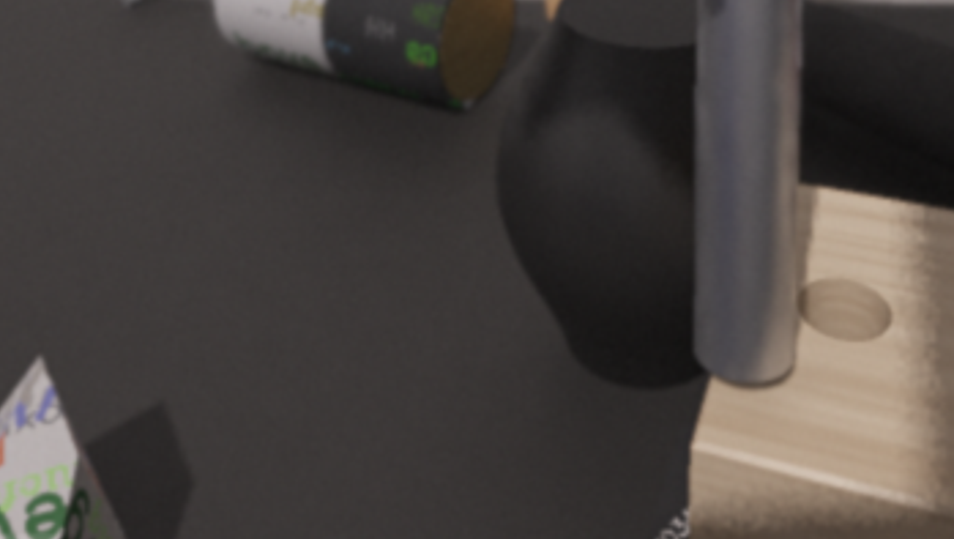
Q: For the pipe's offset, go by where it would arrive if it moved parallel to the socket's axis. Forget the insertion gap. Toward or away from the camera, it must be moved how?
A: Away from the camera
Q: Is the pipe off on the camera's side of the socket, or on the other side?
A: the camera's side
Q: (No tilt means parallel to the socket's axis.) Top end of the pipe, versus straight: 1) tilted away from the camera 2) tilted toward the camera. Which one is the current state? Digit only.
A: 1
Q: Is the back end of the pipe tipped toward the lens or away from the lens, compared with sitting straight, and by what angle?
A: Away from the lens, 8.0°
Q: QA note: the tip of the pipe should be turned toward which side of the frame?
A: Left
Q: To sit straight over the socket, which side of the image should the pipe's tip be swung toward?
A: Left
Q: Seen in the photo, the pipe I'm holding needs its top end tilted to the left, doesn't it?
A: No
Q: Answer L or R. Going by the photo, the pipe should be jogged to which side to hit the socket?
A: R
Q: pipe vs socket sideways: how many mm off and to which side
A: 7 mm, left
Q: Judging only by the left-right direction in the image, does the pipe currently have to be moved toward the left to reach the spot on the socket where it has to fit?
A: No
